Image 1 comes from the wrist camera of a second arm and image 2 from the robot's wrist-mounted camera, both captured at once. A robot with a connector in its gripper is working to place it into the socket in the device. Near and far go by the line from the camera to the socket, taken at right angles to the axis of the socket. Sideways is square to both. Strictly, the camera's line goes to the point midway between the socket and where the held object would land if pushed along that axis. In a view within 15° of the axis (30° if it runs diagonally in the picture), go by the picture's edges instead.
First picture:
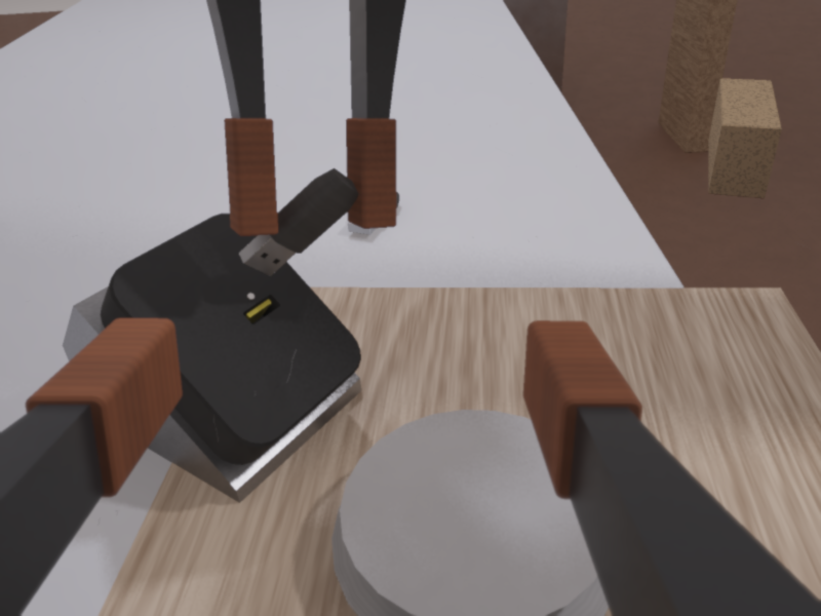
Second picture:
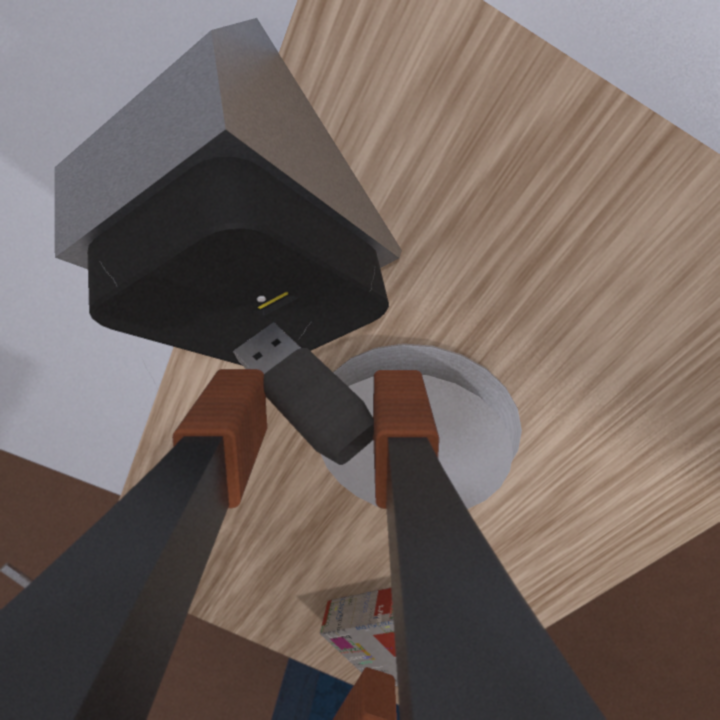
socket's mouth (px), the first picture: (262, 309)
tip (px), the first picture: (254, 265)
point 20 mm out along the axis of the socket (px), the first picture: (284, 277)
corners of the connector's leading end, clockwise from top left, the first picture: (238, 253), (265, 266), (270, 276), (242, 263)
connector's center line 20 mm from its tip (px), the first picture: (302, 221)
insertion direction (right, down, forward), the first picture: [-0.48, 0.46, 0.75]
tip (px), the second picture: (256, 341)
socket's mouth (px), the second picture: (275, 304)
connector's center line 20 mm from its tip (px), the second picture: (305, 391)
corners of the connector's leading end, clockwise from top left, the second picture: (232, 350), (273, 321), (278, 332), (238, 361)
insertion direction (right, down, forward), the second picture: [-0.20, -0.91, 0.36]
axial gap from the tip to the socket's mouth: 13 mm
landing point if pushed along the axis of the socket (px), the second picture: (249, 293)
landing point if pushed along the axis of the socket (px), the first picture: (241, 286)
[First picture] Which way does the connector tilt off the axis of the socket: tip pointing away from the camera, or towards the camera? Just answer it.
towards
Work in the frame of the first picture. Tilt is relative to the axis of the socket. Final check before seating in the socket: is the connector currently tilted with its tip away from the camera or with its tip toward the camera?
It is tilted with its tip 31° toward the camera.
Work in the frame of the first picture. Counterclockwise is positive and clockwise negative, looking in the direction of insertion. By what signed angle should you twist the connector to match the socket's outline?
+32°
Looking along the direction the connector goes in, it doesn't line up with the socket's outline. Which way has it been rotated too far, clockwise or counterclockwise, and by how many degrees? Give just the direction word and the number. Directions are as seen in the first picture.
clockwise 32
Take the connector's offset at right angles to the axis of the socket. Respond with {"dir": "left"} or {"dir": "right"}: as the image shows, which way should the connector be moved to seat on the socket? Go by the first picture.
{"dir": "right"}
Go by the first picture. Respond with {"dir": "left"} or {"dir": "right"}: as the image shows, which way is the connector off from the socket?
{"dir": "left"}
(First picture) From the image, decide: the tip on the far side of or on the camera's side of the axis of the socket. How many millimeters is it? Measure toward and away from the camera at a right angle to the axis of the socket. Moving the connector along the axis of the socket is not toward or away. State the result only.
3 mm to the far side
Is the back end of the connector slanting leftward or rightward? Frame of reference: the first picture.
It slants rightward.
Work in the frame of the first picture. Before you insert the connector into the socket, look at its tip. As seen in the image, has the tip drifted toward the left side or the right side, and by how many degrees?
The left side, 13 degrees
